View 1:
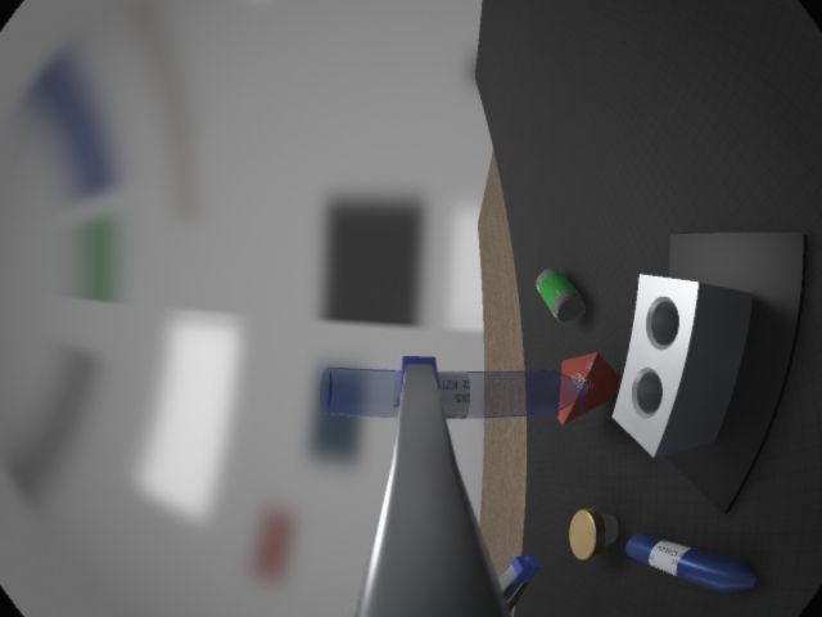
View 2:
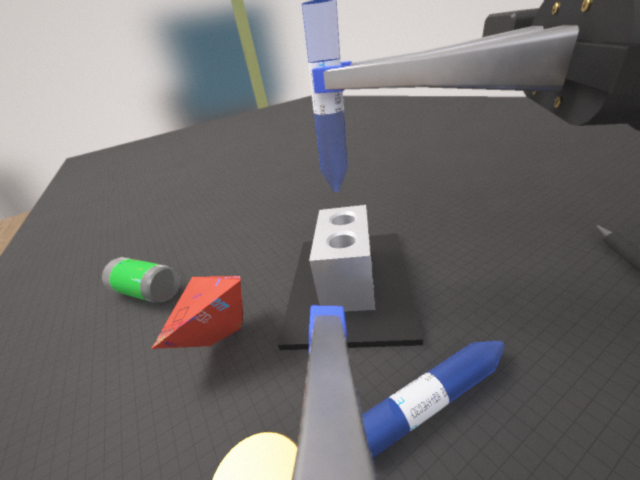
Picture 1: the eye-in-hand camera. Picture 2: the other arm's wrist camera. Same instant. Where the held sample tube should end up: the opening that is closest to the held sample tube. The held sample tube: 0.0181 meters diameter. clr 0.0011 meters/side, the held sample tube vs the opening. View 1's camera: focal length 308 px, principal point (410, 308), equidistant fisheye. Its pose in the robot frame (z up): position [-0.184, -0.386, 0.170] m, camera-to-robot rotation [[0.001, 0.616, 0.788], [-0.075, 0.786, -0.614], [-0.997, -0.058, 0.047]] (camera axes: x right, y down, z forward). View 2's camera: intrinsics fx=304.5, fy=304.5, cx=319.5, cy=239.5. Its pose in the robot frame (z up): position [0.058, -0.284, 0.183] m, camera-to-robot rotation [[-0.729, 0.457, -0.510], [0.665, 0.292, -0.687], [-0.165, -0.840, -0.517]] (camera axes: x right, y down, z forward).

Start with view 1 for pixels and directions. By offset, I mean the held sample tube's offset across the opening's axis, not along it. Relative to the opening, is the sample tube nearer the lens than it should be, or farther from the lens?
Nearer
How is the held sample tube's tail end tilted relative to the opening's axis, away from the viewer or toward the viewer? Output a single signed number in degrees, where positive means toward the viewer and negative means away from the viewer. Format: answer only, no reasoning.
2
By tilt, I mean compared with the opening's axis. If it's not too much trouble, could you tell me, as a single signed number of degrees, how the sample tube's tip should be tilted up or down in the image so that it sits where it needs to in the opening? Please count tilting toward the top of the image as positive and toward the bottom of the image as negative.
-2°
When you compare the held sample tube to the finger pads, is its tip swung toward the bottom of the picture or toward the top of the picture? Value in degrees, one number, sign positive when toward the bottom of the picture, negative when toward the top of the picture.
0
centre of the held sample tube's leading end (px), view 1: (585, 389)
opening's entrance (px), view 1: (646, 393)
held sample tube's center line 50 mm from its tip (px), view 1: (472, 394)
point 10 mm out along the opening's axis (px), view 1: (631, 394)
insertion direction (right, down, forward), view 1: [1.00, 0.06, -0.05]
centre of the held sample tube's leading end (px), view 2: (336, 190)
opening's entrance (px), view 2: (341, 239)
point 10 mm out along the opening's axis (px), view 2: (340, 227)
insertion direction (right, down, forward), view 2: [0.17, 0.84, 0.52]
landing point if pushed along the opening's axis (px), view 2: (343, 236)
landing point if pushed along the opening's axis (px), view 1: (649, 386)
